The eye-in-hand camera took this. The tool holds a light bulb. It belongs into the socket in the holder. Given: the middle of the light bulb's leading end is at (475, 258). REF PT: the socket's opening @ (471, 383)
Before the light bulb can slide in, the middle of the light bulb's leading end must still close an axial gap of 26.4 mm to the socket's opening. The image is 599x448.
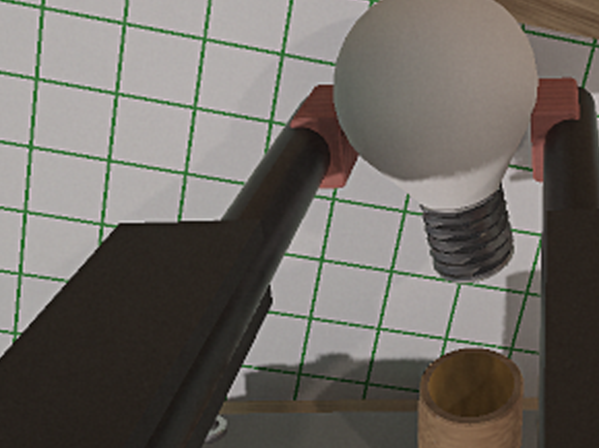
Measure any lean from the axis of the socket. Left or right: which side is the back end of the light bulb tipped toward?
Left
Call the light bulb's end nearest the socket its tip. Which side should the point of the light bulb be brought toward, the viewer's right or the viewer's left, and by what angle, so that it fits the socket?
The viewer's left, 12°
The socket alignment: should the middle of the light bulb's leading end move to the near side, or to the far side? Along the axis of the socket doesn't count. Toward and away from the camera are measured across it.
Near side
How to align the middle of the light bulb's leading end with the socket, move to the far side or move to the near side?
Near side
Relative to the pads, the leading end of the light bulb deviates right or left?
Right
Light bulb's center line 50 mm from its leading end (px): (425, 29)
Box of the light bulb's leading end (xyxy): [437, 235, 512, 283]
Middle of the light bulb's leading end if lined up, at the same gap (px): (475, 273)
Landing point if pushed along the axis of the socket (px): (472, 366)
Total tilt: 12°
